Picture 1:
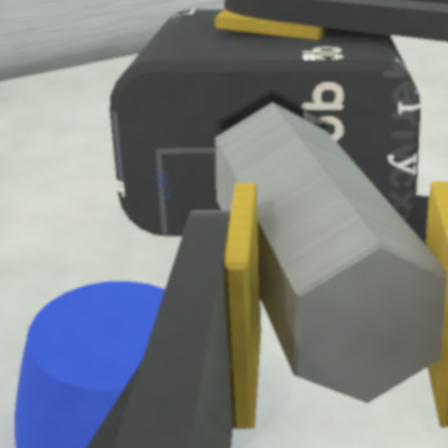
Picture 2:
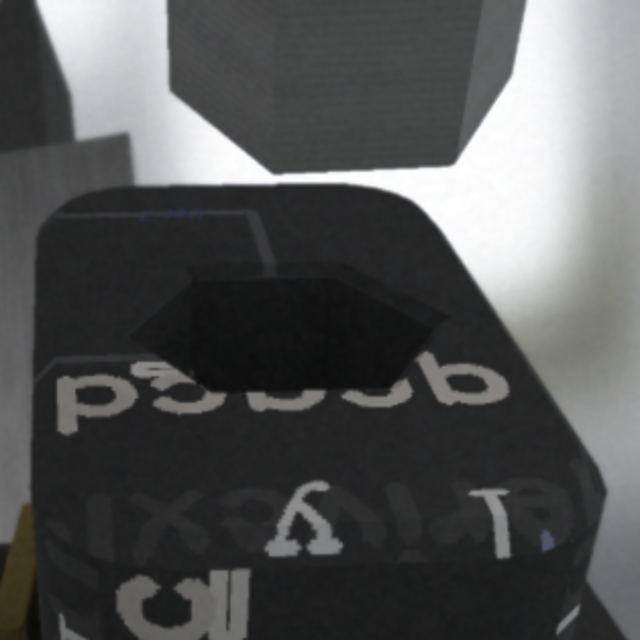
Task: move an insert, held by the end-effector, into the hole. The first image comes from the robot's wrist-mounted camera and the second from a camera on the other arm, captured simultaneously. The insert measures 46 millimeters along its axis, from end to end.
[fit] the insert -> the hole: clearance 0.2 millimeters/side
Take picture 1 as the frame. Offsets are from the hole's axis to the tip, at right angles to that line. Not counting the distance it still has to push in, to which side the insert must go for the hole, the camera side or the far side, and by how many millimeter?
To the far side, 2.4 mm.
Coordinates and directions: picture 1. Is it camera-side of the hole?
Yes.
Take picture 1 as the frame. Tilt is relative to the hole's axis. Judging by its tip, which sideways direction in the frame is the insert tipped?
Left
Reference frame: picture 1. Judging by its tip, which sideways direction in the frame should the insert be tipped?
Right
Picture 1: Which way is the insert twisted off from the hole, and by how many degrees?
Clockwise, 2°
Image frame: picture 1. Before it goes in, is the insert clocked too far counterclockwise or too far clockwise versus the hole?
clockwise
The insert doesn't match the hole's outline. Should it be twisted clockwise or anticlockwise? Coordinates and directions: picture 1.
anticlockwise
